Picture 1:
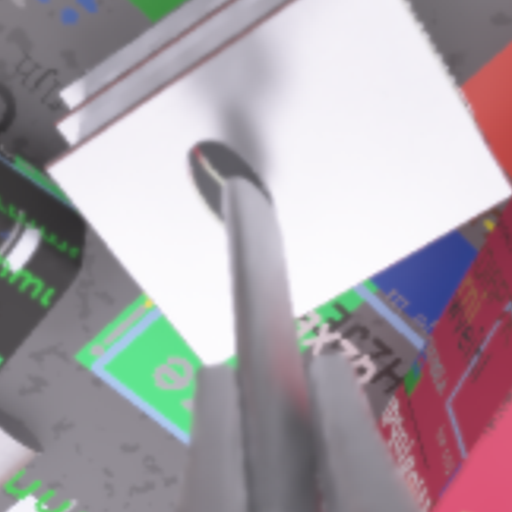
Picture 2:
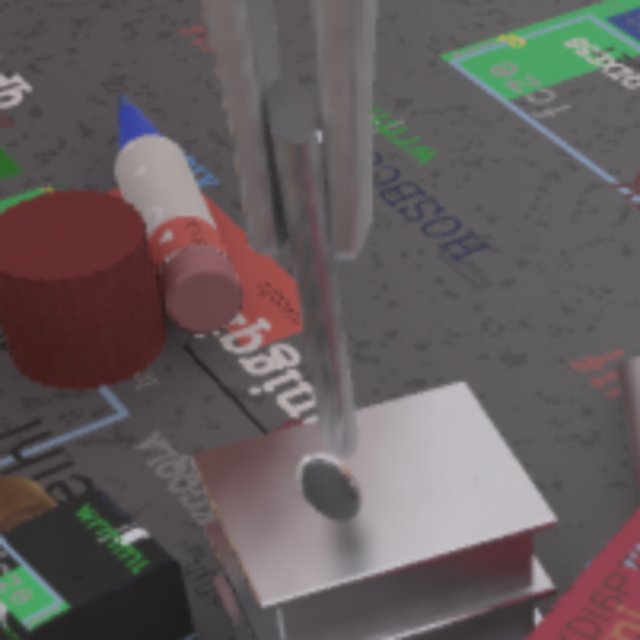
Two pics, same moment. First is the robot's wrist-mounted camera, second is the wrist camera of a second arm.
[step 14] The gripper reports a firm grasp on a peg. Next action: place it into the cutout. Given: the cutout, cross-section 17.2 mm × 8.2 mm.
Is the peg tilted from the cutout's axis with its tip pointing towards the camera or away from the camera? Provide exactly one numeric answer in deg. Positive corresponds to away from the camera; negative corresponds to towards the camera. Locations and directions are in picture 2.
6.5
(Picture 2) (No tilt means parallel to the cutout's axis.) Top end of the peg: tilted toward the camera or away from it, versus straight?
Toward
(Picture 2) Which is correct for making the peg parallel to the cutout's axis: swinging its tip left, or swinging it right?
left
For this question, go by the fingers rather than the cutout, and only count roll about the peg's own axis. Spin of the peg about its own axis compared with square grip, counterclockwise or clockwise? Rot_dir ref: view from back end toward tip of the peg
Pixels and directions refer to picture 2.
counterclockwise
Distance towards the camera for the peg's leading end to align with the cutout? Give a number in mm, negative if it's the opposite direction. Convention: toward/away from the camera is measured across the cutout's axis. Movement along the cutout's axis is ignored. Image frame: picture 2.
0.6
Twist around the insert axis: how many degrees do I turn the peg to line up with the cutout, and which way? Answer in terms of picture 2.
9.1°, counterclockwise
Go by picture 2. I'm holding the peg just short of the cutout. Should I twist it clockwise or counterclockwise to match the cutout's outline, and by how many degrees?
Counterclockwise, 9.1 degrees.
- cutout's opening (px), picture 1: (232, 193)
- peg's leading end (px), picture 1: (254, 222)
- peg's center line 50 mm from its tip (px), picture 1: (284, 494)
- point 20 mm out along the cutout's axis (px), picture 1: (239, 260)
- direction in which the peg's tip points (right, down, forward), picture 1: [0.01, -0.67, 0.74]
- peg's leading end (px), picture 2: (337, 426)
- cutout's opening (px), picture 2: (329, 486)
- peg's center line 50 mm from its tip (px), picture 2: (299, 170)
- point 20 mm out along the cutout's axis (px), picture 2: (317, 390)
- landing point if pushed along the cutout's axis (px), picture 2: (344, 482)
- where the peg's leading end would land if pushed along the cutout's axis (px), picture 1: (249, 183)
